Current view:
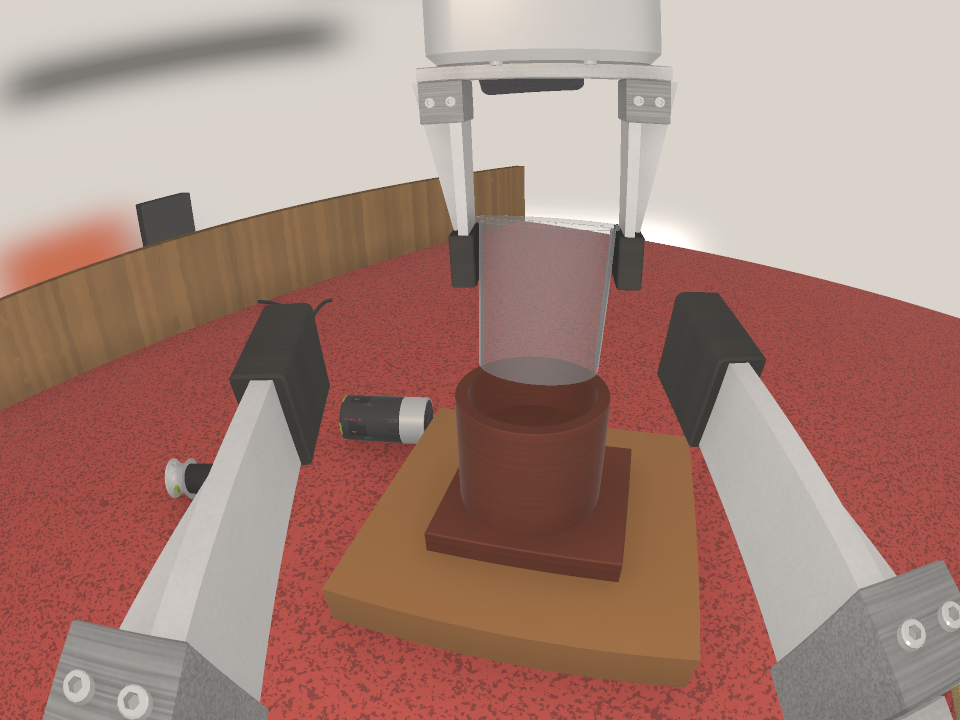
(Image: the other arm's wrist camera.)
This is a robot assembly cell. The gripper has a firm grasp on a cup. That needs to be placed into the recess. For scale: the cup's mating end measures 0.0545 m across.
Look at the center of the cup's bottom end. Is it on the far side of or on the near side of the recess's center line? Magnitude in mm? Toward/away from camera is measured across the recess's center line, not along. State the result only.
4.0 mm to the far side

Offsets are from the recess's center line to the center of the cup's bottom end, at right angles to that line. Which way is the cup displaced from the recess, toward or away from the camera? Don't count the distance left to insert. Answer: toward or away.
away

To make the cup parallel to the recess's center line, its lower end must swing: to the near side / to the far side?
Far side

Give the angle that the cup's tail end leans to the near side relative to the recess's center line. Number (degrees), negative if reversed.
-9.1

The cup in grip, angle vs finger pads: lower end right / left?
Left

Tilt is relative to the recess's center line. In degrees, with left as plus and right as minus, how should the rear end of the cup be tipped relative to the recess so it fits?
+2.7°

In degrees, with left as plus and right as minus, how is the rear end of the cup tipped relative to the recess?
-2.7°

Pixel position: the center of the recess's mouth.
(532, 390)

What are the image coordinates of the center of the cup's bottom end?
(538, 364)

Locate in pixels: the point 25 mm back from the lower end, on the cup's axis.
(542, 311)

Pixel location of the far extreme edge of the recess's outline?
(533, 361)

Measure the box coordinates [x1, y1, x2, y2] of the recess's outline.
[468, 361, 597, 426]

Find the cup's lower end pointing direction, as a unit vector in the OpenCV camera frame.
[-0.04, 0.95, 0.30]

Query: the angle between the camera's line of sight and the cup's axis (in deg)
72.2

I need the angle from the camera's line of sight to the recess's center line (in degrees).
60.2

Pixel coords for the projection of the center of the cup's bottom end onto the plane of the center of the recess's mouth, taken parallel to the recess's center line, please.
(538, 386)
